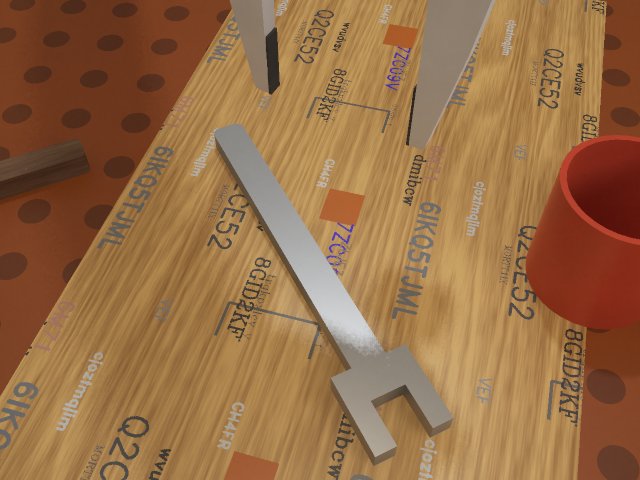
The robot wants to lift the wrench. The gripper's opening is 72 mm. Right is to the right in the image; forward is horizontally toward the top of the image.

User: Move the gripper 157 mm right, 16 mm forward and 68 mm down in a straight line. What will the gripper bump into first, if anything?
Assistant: The mug
